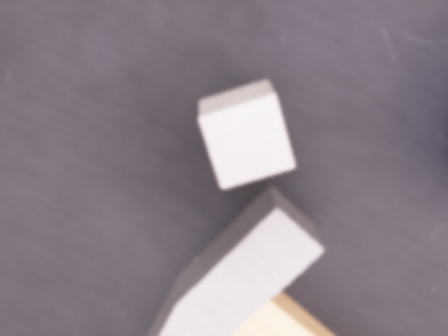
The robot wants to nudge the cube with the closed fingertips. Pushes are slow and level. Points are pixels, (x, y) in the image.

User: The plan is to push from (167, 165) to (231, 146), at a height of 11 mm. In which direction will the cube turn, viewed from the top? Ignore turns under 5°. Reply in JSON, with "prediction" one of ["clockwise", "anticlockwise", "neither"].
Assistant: {"prediction": "anticlockwise"}
